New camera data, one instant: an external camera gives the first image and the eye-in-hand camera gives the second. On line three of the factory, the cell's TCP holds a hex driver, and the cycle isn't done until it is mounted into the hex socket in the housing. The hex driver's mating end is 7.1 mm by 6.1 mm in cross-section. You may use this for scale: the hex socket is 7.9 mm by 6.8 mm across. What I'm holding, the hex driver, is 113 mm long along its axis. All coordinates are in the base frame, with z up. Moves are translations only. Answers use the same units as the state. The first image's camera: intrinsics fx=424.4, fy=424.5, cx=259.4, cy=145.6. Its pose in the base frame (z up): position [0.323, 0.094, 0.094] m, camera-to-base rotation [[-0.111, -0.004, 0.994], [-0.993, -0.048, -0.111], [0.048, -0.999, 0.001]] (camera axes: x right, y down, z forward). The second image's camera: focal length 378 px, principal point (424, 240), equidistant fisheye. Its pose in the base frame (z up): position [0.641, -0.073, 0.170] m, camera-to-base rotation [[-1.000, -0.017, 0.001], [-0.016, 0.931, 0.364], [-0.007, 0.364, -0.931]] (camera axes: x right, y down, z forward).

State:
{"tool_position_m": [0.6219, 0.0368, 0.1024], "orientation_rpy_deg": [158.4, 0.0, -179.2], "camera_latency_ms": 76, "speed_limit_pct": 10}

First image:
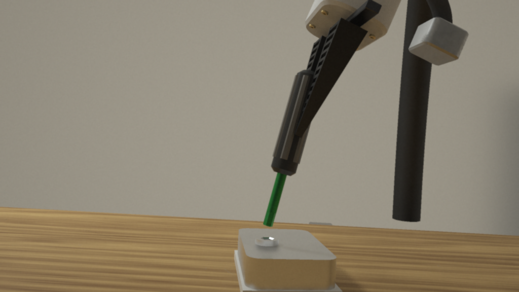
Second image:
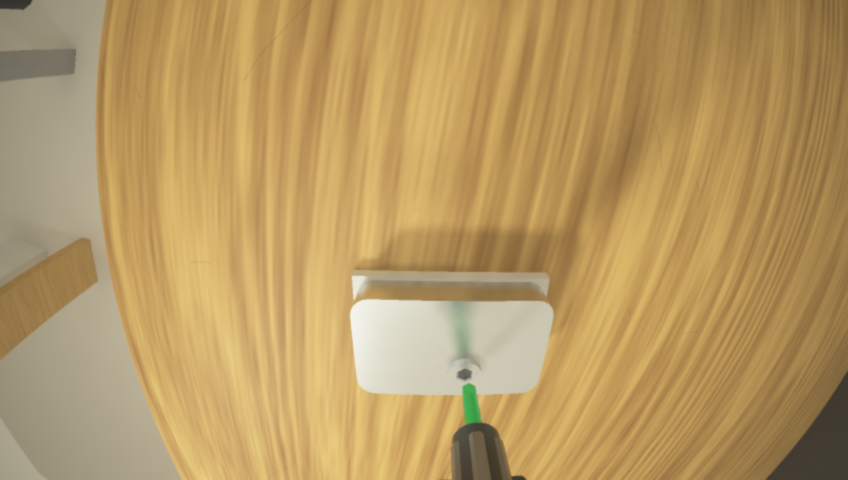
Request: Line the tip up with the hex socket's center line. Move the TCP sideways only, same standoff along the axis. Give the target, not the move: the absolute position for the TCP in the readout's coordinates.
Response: [0.6230, 0.0365, 0.1024]

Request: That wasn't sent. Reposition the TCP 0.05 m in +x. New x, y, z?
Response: [0.6719, 0.0368, 0.1024]
